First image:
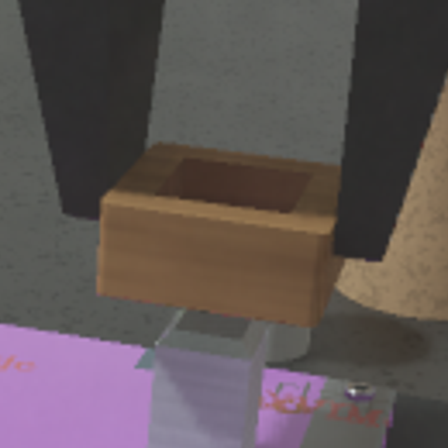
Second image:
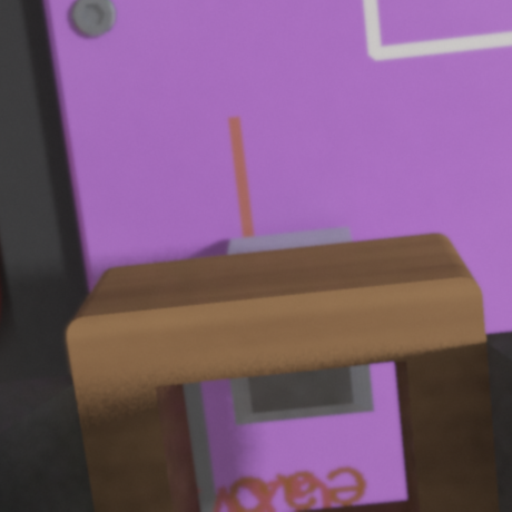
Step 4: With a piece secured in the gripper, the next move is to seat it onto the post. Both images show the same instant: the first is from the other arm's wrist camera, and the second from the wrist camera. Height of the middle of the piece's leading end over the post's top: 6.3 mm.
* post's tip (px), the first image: [214, 322]
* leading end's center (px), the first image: [226, 274]
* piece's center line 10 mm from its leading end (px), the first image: [233, 202]
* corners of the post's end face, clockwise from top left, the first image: [189, 304], [254, 315], [241, 340], [173, 329]
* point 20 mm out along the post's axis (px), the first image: [228, 179]
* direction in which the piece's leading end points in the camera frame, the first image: [-0.04, 0.89, 0.46]
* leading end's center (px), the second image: [292, 413]
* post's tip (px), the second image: [297, 360]
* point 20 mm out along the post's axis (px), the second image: [299, 469]
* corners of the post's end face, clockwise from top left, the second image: [240, 317], [343, 306], [353, 403], [252, 413]
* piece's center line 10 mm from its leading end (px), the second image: [293, 472]
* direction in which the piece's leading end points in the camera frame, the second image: [0.01, -0.20, 0.98]
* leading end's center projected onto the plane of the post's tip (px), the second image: [292, 383]
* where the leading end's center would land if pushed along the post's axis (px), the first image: [222, 317]
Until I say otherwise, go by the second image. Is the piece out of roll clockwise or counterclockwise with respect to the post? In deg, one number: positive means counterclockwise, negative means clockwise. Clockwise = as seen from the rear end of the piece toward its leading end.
0
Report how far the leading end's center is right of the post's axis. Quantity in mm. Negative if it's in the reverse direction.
-0.5
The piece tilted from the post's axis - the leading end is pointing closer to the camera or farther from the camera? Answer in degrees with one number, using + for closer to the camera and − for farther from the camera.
0
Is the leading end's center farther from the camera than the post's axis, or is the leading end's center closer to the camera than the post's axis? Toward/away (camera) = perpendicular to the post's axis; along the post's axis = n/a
farther
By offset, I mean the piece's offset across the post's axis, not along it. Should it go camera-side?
Yes.
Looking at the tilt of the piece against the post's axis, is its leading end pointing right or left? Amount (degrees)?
0 degrees
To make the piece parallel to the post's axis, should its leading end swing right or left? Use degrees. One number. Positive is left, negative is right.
0
